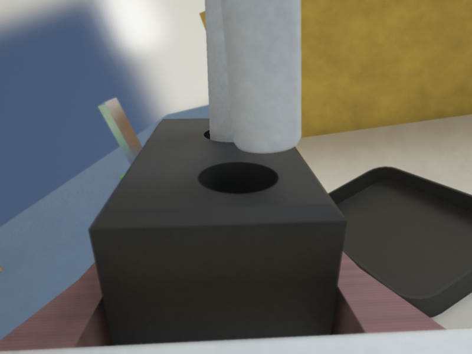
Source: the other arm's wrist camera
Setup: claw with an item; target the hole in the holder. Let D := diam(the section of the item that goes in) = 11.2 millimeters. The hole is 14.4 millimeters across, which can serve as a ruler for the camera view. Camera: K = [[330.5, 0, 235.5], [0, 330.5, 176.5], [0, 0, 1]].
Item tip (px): [266, 142]
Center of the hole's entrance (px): [238, 176]
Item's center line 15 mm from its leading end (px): [262, 46]
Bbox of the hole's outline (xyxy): [197, 162, 278, 193]
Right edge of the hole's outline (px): [278, 176]
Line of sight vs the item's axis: 72.4°
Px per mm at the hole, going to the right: 5.6
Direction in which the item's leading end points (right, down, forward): [0.08, 0.92, 0.39]
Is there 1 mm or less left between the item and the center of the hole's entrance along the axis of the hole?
No
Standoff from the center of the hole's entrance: 6.6 mm
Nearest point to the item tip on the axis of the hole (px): [238, 140]
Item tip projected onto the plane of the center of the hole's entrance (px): [265, 179]
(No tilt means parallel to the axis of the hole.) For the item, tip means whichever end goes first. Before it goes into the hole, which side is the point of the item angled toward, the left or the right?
It's angled toward the right.
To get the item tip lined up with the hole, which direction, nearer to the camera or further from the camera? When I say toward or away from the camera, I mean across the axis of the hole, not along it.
Further
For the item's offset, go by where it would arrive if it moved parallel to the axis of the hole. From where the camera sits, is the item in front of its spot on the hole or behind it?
in front
